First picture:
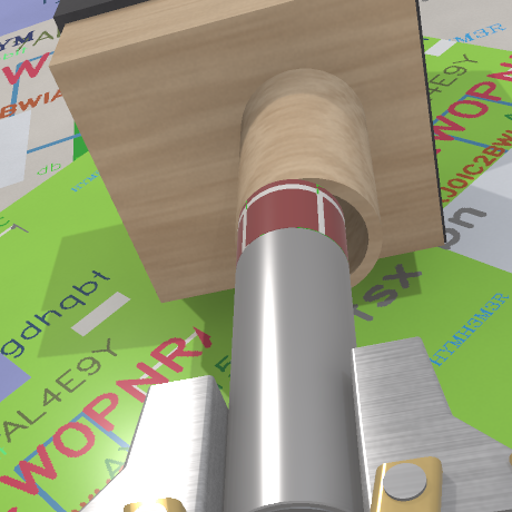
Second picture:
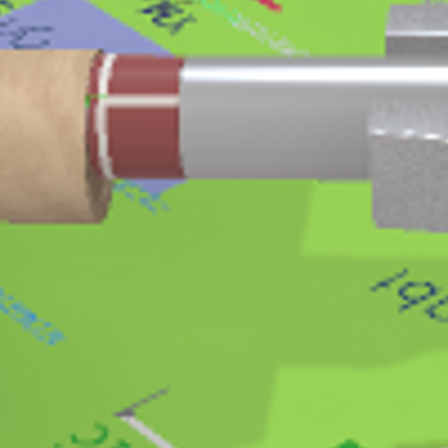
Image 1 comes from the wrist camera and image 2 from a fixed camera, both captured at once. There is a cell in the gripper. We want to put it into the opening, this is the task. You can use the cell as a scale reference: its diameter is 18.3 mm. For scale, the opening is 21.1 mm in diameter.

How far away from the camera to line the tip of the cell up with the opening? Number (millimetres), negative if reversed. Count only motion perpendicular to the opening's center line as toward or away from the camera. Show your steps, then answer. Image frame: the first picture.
The first picture: tip at (291, 225), opening at (308, 243)
The second picture: tip at (96, 116), opening at (100, 136)
Let g be the gap along the axis, d the offset away from the first picture's camera, and s the offset to the right in the first picture
s ≈ -2.9 mm
In the first picture it looks -3.2 mm out along the axis: 0.59 g + 0.81 d + 0.01 s = -3.2
In the second picture it looks -0.6 mm out along the axis: 0.98 g + 0.06 d + 0.17 s = -0.6
Solving: g = 0.1 mm, d = -4.0 mm
Answer: 4.0

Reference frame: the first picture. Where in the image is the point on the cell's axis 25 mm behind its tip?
(293, 322)

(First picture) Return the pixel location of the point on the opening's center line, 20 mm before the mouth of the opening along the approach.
(312, 319)

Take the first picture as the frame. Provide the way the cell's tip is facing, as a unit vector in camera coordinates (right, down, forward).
[0.00, -0.76, 0.65]

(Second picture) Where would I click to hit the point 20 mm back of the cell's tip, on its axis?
(231, 117)

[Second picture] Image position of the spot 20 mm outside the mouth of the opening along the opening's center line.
(234, 136)

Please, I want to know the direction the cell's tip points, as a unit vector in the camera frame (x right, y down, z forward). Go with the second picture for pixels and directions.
[-1.00, -0.01, 0.08]

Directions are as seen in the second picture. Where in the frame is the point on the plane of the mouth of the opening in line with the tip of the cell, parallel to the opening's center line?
(95, 116)

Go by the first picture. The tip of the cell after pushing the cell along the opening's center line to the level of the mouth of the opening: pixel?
(291, 224)

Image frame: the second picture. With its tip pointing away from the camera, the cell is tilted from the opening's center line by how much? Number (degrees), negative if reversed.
0
